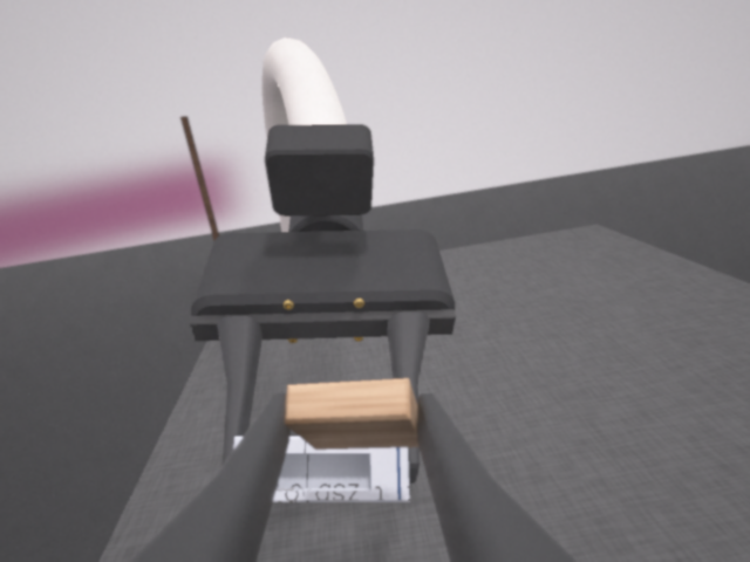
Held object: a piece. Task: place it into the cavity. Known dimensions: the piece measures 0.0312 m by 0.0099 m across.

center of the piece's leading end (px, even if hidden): [367, 432]
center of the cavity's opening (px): [322, 471]
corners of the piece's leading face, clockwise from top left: [321, 420], [416, 417], [418, 444], [319, 447]
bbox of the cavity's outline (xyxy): [273, 453, 371, 491]
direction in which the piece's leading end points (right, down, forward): [0.21, 0.52, 0.83]
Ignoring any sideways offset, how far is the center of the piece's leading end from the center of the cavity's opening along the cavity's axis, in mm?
Can't tell exactly from nearly end-on: probably 18 to 36 mm. A side view would settle it.
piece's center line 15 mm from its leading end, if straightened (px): [369, 430]
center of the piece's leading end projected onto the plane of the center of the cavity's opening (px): [365, 435]
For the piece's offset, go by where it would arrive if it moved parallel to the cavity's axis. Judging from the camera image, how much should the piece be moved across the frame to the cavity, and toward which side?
14.9 mm toward the left
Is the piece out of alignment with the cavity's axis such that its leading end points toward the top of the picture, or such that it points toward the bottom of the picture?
down
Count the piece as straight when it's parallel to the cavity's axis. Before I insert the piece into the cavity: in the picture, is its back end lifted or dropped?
Lifted
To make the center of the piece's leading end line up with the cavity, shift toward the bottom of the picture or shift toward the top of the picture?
down
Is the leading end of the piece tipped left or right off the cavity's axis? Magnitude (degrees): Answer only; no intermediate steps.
right, 12.3°
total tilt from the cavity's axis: 18.0°
